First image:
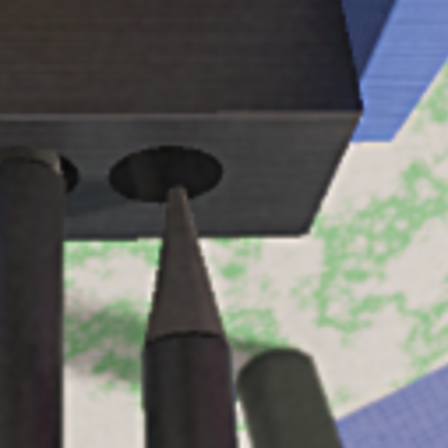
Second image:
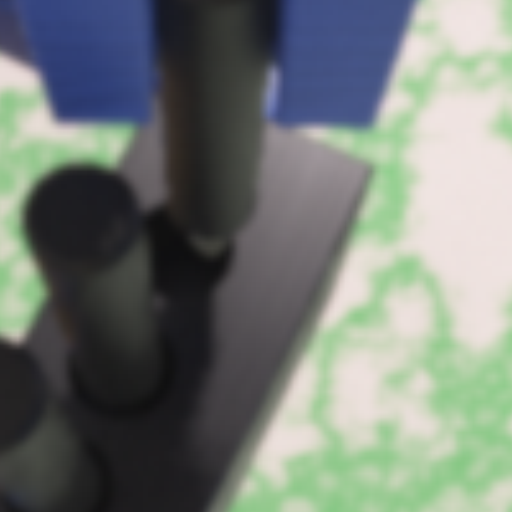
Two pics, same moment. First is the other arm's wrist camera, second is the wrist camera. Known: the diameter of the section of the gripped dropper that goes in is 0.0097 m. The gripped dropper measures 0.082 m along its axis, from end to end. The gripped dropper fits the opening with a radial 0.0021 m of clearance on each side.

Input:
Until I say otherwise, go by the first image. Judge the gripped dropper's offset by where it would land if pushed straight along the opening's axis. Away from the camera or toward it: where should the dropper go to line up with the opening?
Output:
Toward it
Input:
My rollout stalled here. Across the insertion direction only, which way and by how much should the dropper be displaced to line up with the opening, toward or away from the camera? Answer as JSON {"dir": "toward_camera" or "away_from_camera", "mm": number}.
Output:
{"dir": "toward_camera", "mm": 3.6}
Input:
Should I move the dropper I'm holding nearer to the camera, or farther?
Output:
I should move it nearer.
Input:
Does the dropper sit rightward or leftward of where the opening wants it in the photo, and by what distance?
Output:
Rightward, 1.2 mm
